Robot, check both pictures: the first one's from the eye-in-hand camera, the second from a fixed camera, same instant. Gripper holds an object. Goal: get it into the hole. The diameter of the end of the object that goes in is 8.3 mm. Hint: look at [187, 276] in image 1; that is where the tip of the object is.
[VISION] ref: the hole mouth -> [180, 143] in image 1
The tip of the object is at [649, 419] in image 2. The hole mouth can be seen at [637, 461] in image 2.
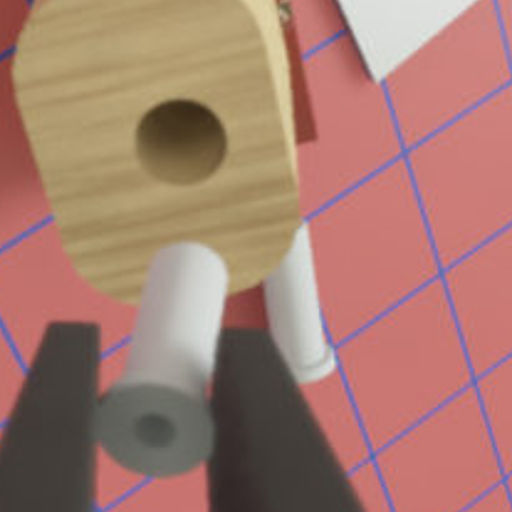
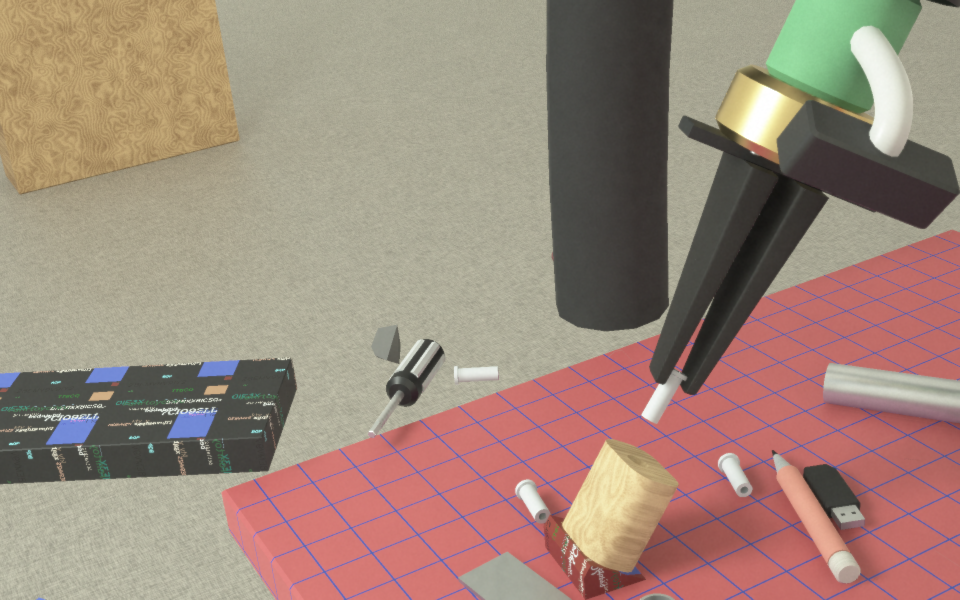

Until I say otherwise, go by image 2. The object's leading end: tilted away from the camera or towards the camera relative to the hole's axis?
Towards
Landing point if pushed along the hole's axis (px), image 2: [631, 453]
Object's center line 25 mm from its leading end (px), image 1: [155, 425]

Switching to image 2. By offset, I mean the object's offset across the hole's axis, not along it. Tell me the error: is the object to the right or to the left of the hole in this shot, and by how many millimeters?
To the left, 4.3 millimeters

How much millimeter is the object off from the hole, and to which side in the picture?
4.3 mm to the left
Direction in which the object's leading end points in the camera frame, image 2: [-0.49, 0.87, 0.09]
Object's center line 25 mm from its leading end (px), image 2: [676, 372]
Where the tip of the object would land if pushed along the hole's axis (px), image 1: [192, 202]
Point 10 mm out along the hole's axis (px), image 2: [647, 442]
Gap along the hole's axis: 0.0185 m

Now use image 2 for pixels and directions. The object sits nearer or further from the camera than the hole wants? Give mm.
Further, 6.0 mm.

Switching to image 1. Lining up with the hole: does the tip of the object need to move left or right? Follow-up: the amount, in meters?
Left, 0.0019 m

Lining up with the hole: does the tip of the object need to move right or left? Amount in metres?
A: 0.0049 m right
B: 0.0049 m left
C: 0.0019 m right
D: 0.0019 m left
D
